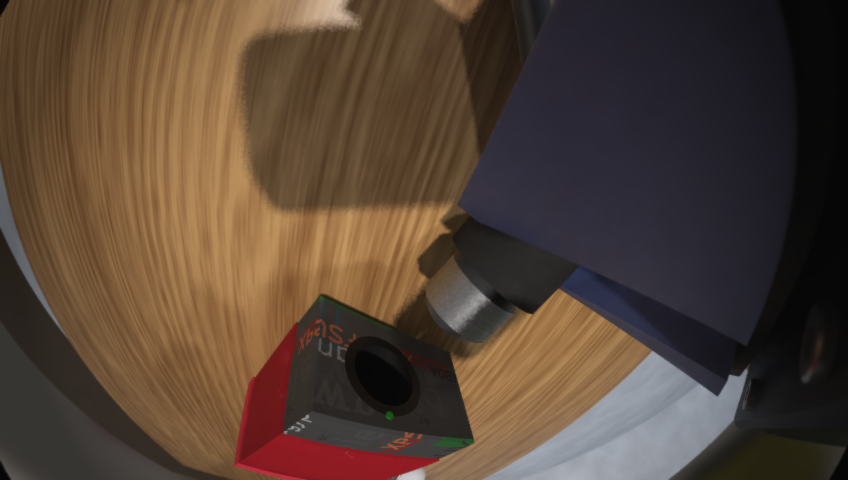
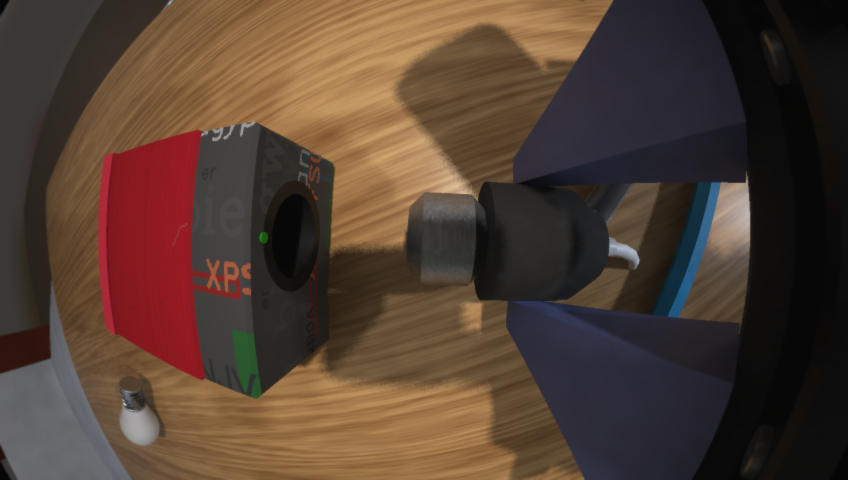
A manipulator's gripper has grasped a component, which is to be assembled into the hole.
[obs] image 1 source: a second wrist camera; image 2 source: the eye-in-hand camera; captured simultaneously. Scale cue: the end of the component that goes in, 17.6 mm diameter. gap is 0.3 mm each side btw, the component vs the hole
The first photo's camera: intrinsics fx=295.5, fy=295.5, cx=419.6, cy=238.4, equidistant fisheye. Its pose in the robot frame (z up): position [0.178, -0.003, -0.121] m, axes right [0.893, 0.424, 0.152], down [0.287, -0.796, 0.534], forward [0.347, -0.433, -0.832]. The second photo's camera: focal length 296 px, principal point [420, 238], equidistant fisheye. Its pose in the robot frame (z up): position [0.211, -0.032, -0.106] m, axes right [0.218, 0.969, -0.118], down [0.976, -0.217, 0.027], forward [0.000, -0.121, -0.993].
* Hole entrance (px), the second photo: [295, 236]
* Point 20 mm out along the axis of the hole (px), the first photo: [437, 332]
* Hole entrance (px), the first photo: [384, 374]

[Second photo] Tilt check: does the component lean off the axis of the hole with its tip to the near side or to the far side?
Near side
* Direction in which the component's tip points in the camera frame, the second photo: [-1.00, -0.05, 0.03]
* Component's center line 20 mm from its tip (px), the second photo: [511, 242]
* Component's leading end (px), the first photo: [449, 319]
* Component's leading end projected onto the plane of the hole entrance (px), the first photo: [381, 373]

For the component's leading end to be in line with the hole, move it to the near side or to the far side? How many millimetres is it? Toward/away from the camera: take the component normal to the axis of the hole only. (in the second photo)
0.0 mm
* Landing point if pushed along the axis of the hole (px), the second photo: [295, 231]

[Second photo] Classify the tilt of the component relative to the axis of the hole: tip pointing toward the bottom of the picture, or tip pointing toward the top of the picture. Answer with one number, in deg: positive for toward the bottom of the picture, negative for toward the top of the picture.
0
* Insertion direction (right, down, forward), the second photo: [-0.99, -0.05, 0.12]
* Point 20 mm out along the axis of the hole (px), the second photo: [385, 241]
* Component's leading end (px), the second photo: [409, 237]

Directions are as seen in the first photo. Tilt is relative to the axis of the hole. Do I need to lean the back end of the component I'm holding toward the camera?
Yes.

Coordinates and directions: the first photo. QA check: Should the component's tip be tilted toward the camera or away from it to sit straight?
The tip should be tilted 3° away from the camera.
